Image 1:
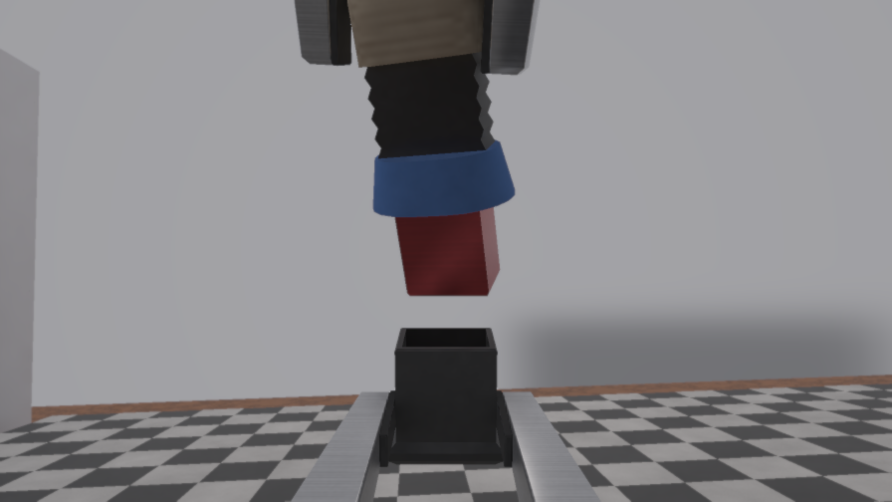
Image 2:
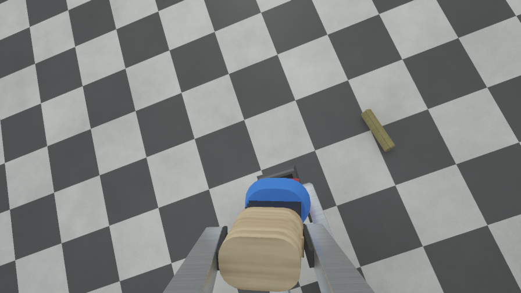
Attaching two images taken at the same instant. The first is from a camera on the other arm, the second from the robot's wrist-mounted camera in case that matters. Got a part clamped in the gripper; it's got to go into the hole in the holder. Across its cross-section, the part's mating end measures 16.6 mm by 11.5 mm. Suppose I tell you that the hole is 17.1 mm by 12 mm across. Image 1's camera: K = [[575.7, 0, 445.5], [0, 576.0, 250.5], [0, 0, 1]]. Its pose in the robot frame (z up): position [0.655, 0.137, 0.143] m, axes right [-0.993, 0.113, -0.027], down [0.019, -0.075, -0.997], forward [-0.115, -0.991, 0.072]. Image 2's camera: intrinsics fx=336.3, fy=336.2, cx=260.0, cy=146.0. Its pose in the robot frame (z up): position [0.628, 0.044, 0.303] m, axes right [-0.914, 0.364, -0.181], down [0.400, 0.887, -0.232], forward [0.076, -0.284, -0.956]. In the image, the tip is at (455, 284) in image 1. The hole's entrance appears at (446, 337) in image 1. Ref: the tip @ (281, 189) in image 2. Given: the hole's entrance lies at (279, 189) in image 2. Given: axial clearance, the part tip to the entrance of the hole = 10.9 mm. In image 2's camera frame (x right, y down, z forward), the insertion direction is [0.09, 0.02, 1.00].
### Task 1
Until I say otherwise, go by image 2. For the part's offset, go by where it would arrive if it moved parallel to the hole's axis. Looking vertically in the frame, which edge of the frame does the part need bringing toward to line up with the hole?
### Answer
The bottom edge
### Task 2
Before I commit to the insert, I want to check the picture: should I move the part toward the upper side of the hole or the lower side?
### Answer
Move it toward the lower side in the picture.
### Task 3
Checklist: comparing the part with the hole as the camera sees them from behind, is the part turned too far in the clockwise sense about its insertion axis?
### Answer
Yes
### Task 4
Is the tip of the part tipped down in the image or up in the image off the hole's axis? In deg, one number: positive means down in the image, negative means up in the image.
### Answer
-12
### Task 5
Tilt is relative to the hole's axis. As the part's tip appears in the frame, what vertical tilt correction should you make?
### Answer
Tip tilted down
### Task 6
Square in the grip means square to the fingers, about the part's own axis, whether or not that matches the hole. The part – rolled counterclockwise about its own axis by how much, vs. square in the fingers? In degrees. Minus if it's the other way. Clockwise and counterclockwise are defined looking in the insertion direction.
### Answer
0
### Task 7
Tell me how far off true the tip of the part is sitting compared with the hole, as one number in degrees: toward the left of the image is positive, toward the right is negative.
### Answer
-4°
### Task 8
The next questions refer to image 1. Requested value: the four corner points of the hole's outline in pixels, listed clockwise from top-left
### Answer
(406, 328), (485, 328), (489, 347), (402, 347)
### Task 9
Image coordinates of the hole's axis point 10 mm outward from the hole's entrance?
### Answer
(446, 290)
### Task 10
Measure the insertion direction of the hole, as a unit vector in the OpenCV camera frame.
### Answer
[0.00, 0.99, 0.16]
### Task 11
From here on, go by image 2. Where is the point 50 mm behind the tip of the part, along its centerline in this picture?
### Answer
(266, 237)
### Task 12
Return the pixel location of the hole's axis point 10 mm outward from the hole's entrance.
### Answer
(278, 192)
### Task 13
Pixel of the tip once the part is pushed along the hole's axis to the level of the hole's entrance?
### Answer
(282, 187)
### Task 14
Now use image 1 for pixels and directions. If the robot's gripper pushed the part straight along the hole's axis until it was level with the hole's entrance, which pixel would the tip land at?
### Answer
(455, 336)
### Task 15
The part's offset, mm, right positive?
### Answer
2 mm
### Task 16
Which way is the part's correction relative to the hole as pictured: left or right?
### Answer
Left
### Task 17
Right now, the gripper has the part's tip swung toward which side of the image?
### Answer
Right
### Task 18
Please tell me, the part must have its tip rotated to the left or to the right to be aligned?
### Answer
To the left.
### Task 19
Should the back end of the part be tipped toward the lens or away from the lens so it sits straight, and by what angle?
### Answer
Away from the lens, 10°
